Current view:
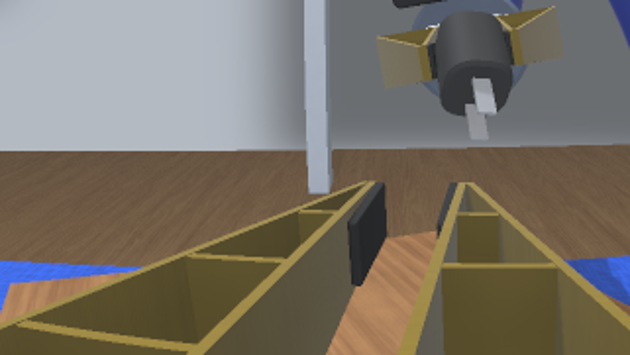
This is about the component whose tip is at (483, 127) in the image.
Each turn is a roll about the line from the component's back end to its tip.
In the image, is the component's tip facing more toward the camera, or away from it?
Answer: Toward

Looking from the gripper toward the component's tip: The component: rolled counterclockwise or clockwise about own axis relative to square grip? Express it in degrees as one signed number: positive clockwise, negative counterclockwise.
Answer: -19
